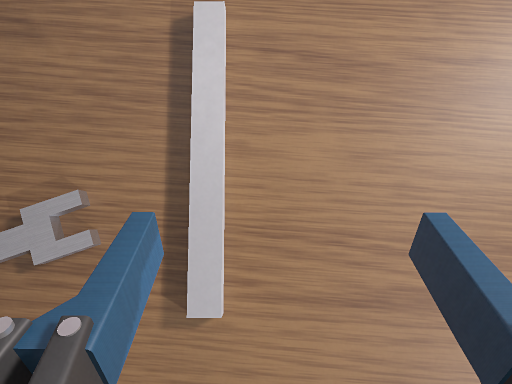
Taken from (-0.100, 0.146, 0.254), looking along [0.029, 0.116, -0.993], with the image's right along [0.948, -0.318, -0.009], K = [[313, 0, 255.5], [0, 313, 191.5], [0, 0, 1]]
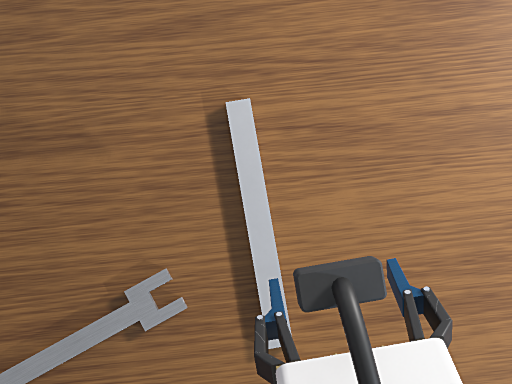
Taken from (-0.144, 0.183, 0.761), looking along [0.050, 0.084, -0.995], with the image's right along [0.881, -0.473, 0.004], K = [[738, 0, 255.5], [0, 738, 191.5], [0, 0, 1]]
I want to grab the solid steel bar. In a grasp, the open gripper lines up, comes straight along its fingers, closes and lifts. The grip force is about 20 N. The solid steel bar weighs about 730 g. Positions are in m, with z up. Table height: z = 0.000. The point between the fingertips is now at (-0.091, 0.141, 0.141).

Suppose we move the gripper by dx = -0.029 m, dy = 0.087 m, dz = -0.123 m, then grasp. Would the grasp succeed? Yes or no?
Yes
